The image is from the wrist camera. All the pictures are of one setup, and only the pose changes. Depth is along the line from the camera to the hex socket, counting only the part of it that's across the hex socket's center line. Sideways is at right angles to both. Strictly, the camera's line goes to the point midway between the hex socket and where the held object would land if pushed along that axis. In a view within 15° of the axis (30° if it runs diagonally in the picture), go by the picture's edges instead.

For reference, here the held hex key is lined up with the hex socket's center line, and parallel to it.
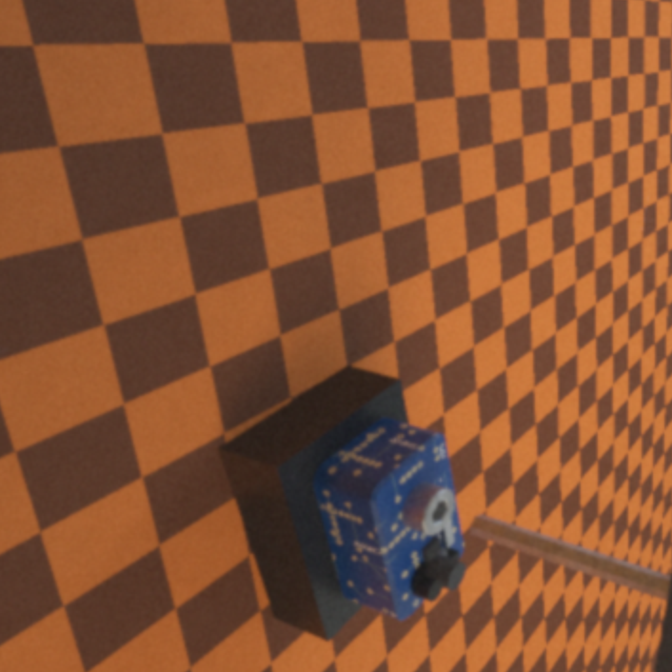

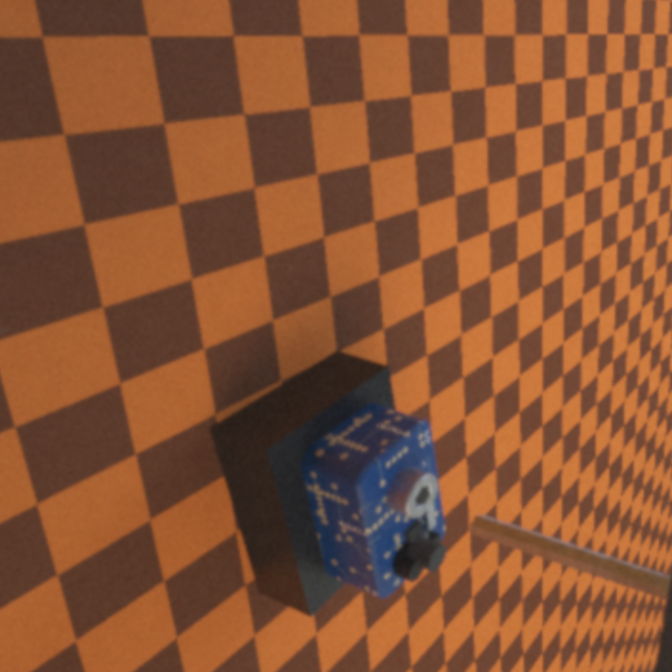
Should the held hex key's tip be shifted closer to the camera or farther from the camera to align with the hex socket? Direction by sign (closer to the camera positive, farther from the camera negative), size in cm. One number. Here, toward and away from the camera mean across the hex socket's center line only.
-0.30
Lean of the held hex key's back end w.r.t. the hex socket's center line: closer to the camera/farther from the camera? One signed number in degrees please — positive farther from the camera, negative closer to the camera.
-2
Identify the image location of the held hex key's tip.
(475, 523)
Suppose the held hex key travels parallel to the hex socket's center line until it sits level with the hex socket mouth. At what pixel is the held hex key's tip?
(413, 500)

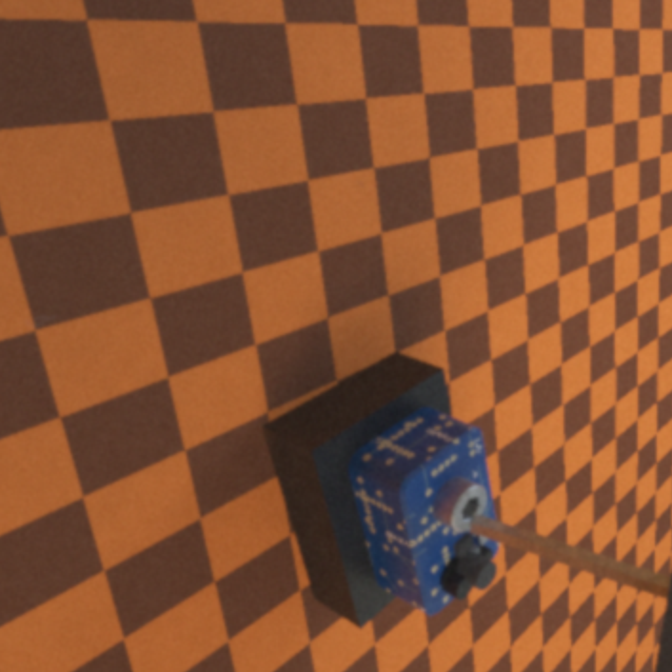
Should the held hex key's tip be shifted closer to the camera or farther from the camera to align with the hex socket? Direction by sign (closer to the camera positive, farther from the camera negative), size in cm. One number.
0.34
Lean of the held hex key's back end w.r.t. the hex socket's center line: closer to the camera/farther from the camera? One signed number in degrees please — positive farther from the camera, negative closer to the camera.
5
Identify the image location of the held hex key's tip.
(475, 523)
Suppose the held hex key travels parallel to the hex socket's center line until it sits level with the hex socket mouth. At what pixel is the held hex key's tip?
(474, 523)

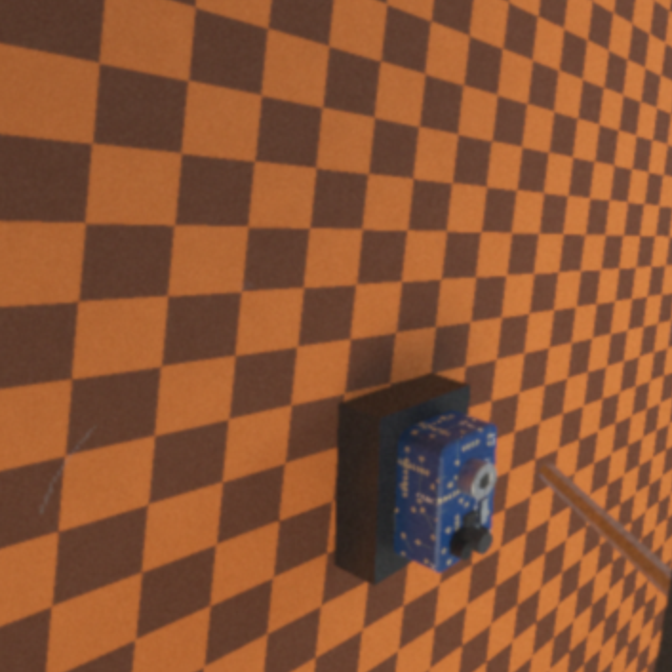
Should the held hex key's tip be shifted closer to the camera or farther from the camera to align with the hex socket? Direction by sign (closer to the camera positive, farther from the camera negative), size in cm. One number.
-2.06
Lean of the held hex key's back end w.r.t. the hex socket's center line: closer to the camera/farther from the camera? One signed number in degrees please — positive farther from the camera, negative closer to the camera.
-16
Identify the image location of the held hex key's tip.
(545, 470)
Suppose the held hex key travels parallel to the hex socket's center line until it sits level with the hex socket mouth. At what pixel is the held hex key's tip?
(454, 438)

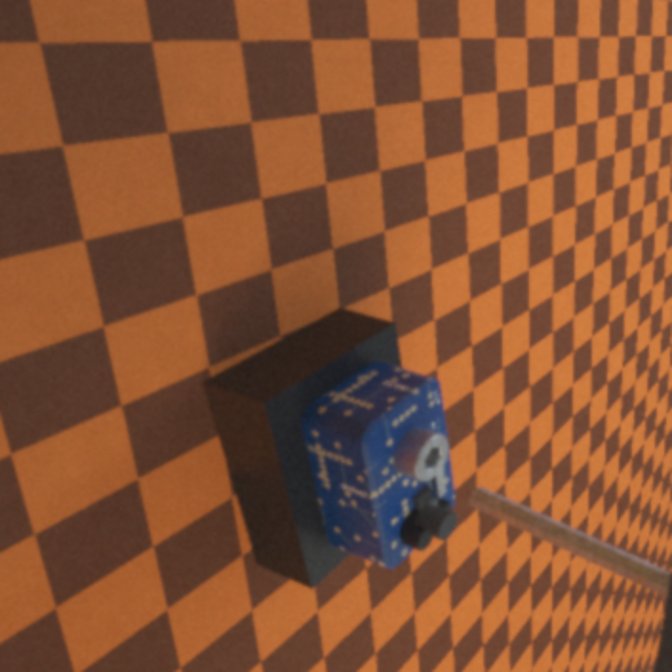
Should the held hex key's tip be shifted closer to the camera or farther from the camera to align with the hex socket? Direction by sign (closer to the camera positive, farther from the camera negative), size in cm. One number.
0.56
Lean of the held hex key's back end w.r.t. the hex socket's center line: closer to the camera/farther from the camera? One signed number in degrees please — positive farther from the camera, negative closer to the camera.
4
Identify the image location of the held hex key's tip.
(474, 495)
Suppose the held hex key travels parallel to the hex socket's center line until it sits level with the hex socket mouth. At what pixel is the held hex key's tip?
(438, 482)

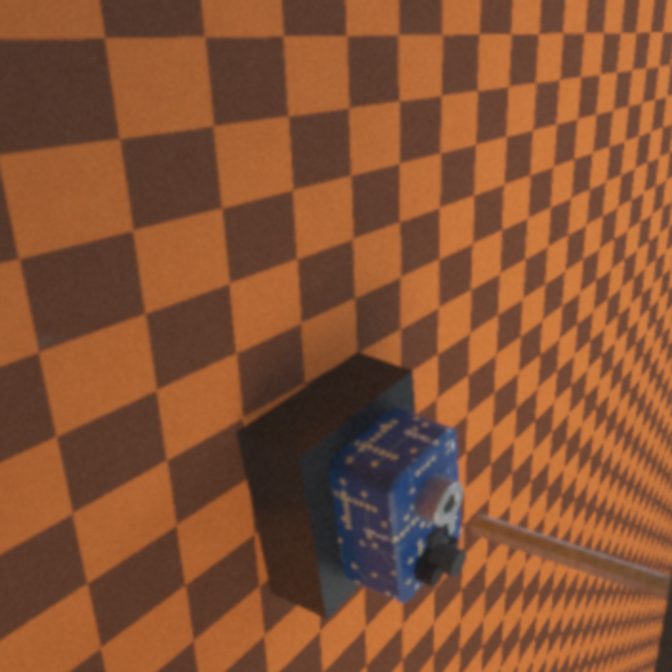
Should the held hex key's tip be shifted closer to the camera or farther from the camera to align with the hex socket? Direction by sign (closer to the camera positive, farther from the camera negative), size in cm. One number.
-0.67
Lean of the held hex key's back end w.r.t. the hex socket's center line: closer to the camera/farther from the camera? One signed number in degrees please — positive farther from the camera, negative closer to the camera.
-7
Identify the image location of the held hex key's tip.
(475, 523)
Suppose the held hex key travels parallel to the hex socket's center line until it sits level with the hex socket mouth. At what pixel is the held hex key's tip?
(434, 507)
